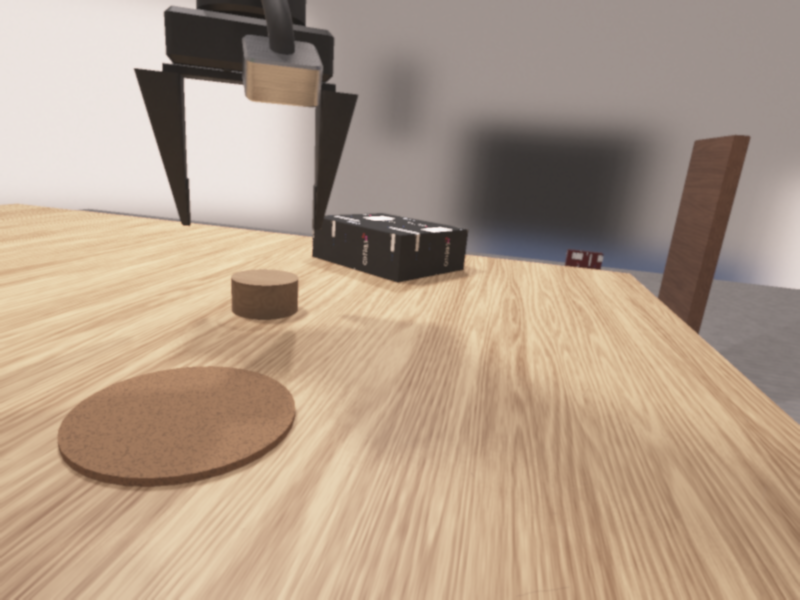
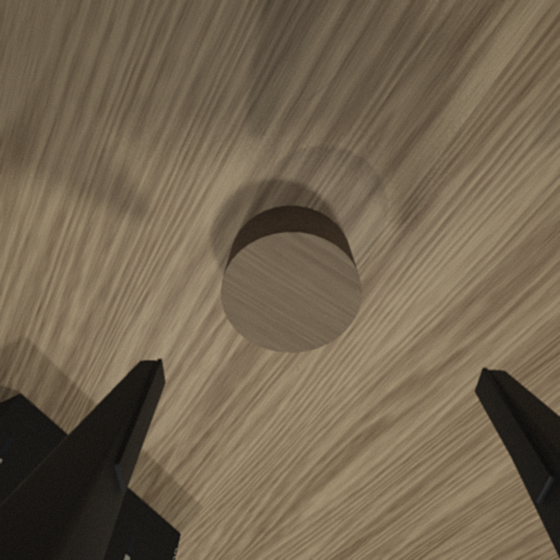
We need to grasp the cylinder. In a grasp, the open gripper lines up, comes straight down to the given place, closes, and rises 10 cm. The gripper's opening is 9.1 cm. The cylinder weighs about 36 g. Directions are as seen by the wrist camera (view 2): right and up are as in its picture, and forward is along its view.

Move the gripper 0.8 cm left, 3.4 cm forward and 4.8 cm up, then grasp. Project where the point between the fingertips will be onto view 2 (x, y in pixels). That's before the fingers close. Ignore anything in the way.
[289, 225]

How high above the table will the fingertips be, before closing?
1.4 cm

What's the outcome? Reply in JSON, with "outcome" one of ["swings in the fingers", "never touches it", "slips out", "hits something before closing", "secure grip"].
{"outcome": "slips out"}

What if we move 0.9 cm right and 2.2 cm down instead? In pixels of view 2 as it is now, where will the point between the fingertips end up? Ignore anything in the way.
[350, 449]

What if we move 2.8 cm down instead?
[321, 472]

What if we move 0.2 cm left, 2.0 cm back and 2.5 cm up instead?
[321, 289]

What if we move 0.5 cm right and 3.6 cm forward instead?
[323, 352]
